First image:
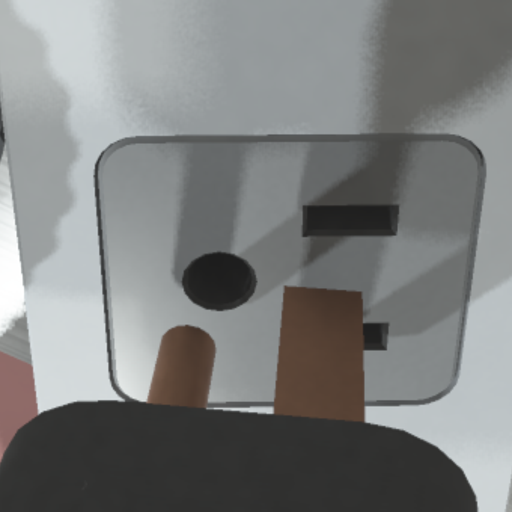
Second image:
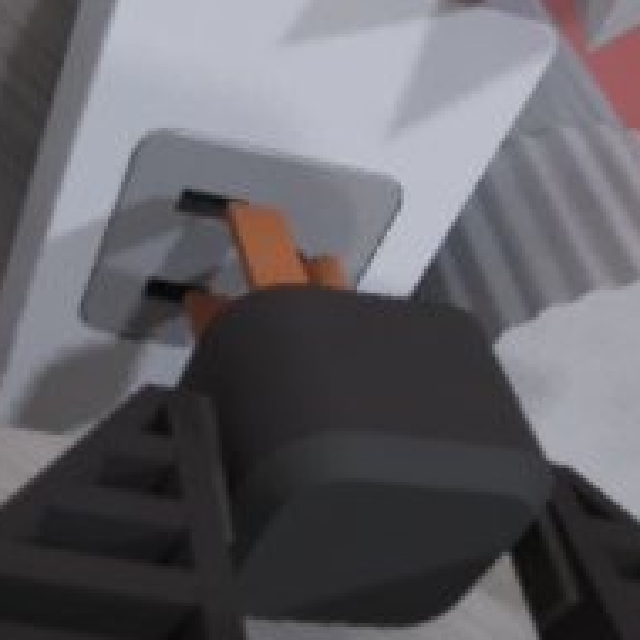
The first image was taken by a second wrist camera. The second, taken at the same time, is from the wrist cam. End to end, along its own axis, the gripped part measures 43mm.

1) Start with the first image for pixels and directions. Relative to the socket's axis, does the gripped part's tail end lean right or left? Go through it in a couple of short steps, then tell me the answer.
Tip at (257, 348)
10 mm back along its center line: (247, 439)
If it were straight, that would be at (262, 442)
The difference has a component of 14.3 px left
At about 13.18 px/mm, that's 14.3 / 13.18 = 1.1 mm
Its tail end leans asin(1.1 / 10) = 6° that way, so its tip points right
Answer: left
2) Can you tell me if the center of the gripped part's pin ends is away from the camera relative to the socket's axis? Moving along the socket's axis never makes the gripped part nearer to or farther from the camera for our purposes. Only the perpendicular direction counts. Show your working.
The first image: tip at (257, 348), socket at (287, 281)
The second image: tip at (271, 260), socket at (234, 259)
Let g be the gap along the axis, d the offset away from the first image's camera, and s the offset to the right in the first image
s ≈ -2.9 mm
In the first image it looks 5.3 mm out along the axis: 0.64 g + 0.77 d + 0.02 s = 5.3
In the second image it looks 1.0 mm out along the axis: 0.61 g - 0.72 d - 0.34 s = 1.0
Solving: g = 4.2 mm, d = 3.5 mm
Answer: yes
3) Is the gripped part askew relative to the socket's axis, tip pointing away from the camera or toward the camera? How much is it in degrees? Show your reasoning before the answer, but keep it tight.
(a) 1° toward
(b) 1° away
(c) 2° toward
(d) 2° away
Tip at (257, 348)
10 mm back along its center line: (247, 439)
If it were straight, that would be at (262, 442)
The difference has a component of 3.8 px toward the camera
At about 9.47 px/mm, that's 3.8 / 9.47 = 0.4 mm
Its tail end leans asin(0.4 / 10) = 2° that way, so its tip points away from the camera
Answer: d
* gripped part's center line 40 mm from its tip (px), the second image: (366, 537)
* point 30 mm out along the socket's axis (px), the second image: (267, 437)
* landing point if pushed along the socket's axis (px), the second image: (266, 238)
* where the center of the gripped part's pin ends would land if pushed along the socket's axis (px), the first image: (256, 314)
